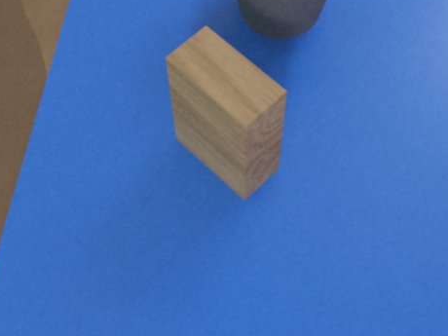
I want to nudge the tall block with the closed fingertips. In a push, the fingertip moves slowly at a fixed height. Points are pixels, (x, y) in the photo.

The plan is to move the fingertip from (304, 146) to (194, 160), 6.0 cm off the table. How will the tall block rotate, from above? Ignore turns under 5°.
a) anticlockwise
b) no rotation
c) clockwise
c
